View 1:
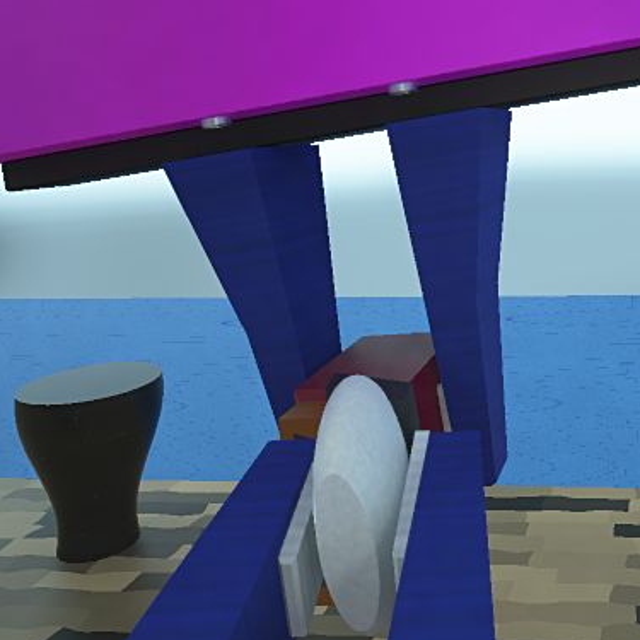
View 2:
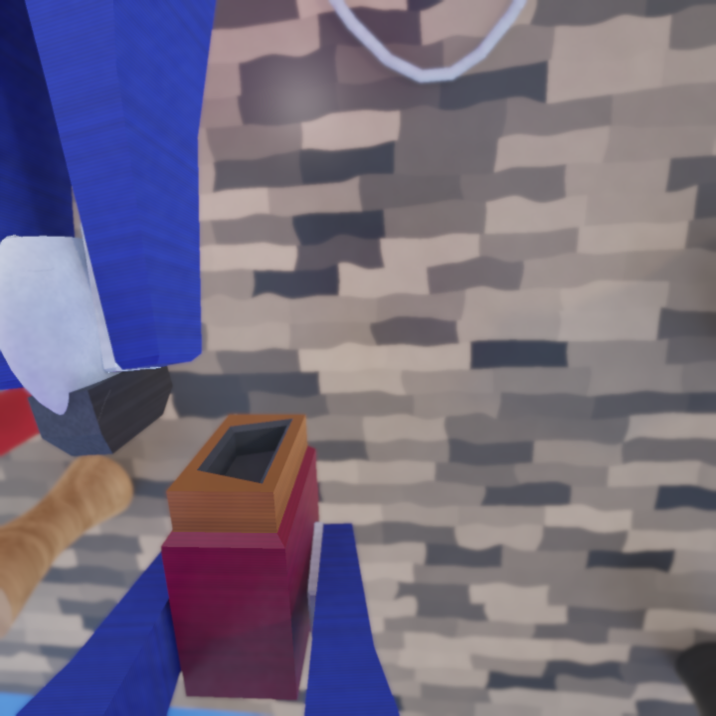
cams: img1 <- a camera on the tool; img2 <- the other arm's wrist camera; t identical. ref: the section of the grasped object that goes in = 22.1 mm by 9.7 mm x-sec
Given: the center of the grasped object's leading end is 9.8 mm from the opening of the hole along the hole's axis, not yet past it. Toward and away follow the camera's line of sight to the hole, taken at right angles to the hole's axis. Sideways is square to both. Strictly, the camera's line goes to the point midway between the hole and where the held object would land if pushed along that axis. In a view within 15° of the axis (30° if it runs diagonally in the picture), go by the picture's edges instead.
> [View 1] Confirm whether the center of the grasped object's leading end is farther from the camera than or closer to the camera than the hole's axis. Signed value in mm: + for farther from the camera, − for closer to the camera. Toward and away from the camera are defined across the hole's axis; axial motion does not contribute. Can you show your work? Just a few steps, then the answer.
View 1: leading end at (390, 430), hole at (339, 511)
View 2: leading end at (118, 436), hole at (247, 446)
Let g be the gap along the axis, d the offset away from view 1's camera, and s the offset to the right in view 1
s ≈ -1.5 mm
In view 1 it looks -11.7 mm out along the axis: 0.57 g + 0.82 d + 0.01 s = -11.7
In view 2 it looks 4.0 mm out along the axis: 0.9 g + 0.2 d + 0.39 s = 4.0
Solving: g = 9.8 mm, d = -21.0 mm
Answer: -21.0
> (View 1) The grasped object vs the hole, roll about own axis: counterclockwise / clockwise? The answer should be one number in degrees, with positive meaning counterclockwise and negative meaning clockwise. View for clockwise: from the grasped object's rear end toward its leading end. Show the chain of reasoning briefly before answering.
Across its leading end, its midline runs from (366, 435) to (415, 426)
Matched to the hole, that would run from (365, 433) to (415, 428)
So it's rolled about 4° counterclockwise
Answer: 4
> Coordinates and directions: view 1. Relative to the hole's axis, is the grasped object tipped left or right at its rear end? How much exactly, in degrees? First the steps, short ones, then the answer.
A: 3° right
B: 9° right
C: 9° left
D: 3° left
Leading end at (390, 430)
20 mm back along its center line: (362, 511)
If it were straight, that would be at (332, 502)
The difference has a component of 29.2 px right
At about 8.75 px/mm, that's 29.2 / 8.75 = 3.3 mm
Its rear end leans asin(3.3 / 20) = 9° that way, so its leading end points left
Answer: B
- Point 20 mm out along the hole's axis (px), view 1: (277, 590)
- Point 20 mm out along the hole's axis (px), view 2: (236, 340)
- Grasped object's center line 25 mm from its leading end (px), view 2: (63, 263)
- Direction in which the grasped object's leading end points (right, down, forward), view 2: [0.19, 0.96, 0.20]
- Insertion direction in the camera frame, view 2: [0.02, 0.96, 0.28]
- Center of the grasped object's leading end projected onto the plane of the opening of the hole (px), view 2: (128, 495)
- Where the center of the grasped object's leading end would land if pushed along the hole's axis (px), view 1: (412, 404)
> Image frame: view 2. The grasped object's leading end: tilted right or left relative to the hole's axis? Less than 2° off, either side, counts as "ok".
Right
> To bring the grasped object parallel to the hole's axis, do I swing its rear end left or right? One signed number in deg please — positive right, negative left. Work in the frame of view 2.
7
